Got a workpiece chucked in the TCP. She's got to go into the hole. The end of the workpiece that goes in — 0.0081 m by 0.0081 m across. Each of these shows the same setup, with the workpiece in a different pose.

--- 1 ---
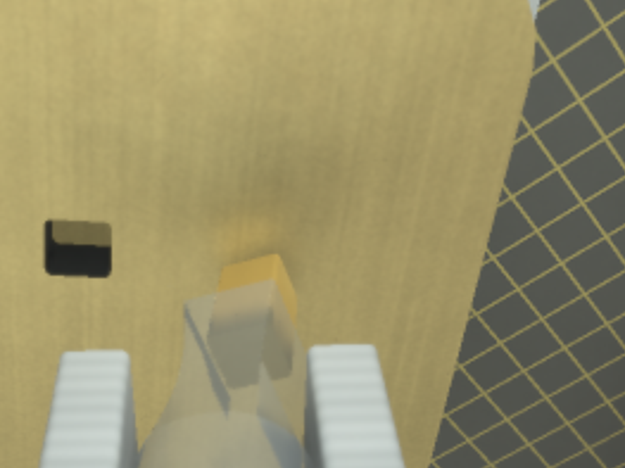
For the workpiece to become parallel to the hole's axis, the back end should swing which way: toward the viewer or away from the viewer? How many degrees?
away, 0.1°

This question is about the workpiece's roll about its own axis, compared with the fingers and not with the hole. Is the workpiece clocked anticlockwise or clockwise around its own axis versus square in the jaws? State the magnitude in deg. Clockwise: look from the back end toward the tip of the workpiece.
anticlockwise, 20.4°

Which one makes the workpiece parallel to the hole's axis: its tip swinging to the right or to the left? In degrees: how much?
left, 8.2°

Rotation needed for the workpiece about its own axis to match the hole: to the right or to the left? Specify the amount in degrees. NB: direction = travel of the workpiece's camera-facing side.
right, 25.8°

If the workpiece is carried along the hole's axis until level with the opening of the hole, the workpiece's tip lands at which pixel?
[259, 279]

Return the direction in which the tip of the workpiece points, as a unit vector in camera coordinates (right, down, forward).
[0.12, -0.48, 0.87]

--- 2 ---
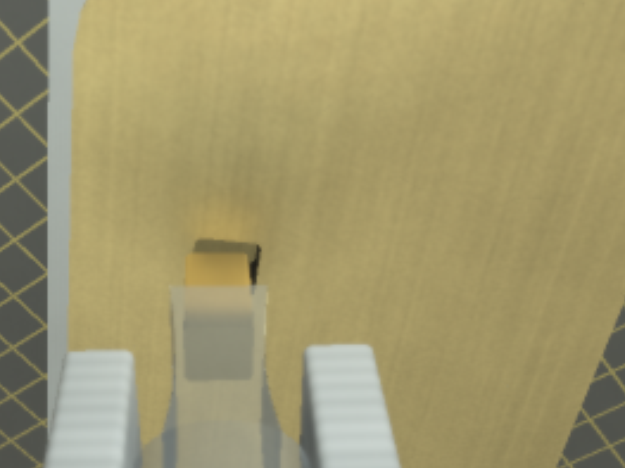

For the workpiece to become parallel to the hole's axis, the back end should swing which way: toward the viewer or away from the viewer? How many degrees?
toward, 0.3°

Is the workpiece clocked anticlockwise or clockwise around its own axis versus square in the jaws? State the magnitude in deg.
clockwise, 1.2°

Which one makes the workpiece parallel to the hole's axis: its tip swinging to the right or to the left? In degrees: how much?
right, 3.2°

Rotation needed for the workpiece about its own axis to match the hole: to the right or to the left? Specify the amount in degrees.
right, 5.4°

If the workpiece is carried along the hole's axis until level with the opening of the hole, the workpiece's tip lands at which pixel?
[217, 272]

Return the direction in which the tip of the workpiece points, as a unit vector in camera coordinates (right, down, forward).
[-0.02, -0.52, 0.86]

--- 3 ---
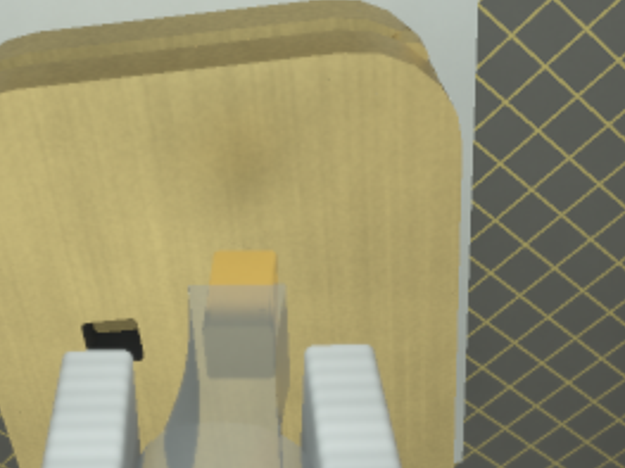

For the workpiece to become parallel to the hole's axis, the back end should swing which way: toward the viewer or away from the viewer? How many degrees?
toward, 0.9°

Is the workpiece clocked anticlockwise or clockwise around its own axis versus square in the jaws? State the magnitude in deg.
anticlockwise, 3.4°

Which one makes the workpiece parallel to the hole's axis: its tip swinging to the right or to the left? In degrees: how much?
left, 5.5°

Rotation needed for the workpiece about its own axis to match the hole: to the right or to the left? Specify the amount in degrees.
left, 2.3°

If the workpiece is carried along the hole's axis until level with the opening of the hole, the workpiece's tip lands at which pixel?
[242, 223]

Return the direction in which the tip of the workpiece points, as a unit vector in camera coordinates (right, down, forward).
[0.08, -0.53, 0.85]

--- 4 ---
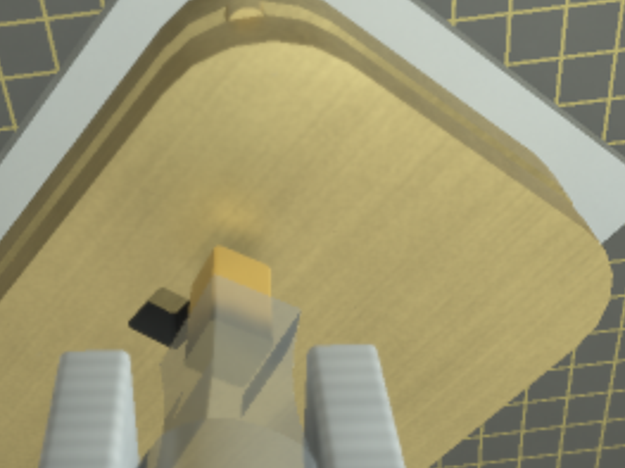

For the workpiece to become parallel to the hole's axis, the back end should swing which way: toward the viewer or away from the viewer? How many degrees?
away, 2.3°

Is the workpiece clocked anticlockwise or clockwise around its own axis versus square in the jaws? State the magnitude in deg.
clockwise, 26.9°

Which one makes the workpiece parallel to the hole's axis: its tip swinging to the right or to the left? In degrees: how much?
left, 5.0°

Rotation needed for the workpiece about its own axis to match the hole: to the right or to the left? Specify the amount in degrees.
right, 10.8°

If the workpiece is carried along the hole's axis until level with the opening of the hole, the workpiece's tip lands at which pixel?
[229, 265]

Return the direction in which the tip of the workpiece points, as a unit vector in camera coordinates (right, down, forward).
[0.02, -0.52, 0.86]
